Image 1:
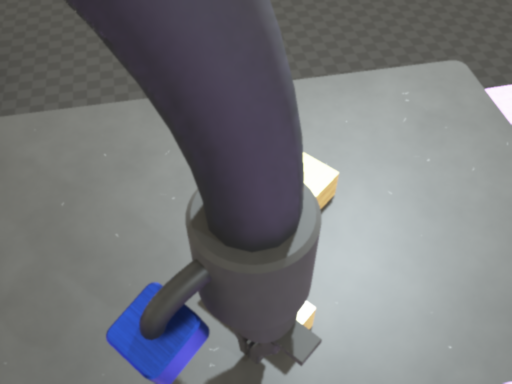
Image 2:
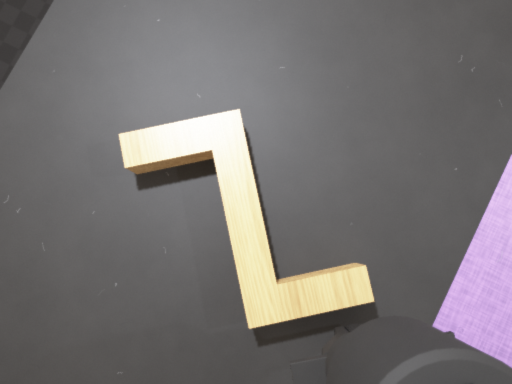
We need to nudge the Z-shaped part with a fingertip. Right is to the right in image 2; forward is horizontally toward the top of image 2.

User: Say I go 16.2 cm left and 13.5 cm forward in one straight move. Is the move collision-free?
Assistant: No.
